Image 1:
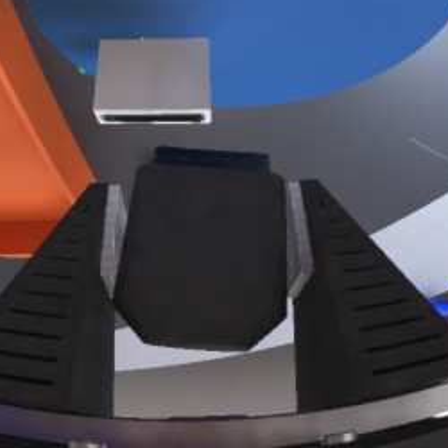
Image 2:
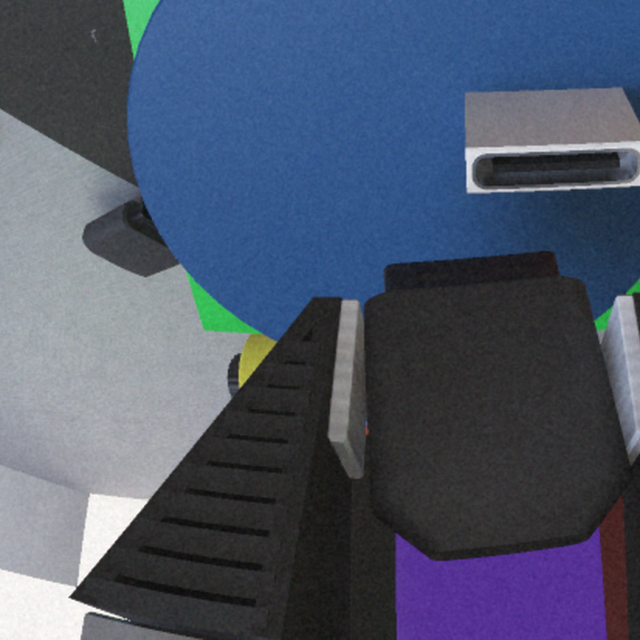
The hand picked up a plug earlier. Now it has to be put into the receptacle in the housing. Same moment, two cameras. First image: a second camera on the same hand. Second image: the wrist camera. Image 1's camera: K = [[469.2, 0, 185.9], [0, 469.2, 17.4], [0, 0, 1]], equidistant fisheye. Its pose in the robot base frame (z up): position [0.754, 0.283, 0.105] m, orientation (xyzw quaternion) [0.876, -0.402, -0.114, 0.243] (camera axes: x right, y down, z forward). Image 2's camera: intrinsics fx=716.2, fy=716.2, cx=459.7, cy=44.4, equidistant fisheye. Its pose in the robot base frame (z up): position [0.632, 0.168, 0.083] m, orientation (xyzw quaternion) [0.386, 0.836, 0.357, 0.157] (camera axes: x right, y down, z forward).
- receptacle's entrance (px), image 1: (152, 118)
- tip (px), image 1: (212, 155)
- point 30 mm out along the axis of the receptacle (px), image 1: (150, 243)
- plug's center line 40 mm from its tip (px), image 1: (196, 342)
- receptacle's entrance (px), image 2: (557, 169)
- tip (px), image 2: (469, 266)
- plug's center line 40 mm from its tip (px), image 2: (510, 542)
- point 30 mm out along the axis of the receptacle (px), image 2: (588, 300)
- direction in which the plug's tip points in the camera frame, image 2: [-0.11, -0.61, 0.79]
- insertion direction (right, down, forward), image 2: [0.00, -0.36, 0.93]
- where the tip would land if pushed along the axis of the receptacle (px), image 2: (468, 217)
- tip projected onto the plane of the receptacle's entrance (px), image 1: (210, 103)
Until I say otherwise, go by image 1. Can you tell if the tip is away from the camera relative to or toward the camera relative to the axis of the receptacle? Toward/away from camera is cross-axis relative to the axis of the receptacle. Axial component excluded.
toward
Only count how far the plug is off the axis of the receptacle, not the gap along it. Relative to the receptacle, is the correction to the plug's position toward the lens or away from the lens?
Away from the lens
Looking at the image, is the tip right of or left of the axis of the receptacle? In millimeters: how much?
right, 13.3 mm
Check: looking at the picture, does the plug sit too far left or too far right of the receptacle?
Too far right
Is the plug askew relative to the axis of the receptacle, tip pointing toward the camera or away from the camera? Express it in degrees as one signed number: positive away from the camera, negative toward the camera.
17
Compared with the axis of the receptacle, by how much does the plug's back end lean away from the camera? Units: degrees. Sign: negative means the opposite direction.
-17
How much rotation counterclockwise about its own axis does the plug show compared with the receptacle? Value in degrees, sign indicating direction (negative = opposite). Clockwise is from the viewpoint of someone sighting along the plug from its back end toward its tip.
-1
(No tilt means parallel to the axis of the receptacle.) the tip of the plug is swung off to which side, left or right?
right
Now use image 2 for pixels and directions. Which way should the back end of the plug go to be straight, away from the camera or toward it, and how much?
Toward the camera, 17 degrees.
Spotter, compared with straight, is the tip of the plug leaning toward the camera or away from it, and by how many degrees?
Toward the camera, 17°
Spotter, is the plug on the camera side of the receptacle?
No
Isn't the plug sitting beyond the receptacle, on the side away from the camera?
Yes
